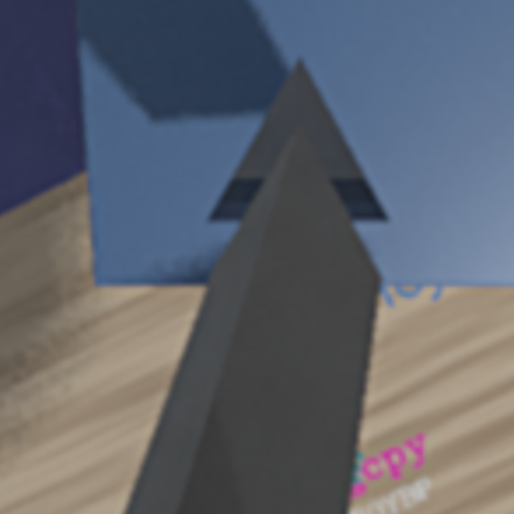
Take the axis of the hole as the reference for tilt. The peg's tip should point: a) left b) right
a

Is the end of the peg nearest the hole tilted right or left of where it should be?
right

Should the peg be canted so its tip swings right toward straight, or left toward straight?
Left
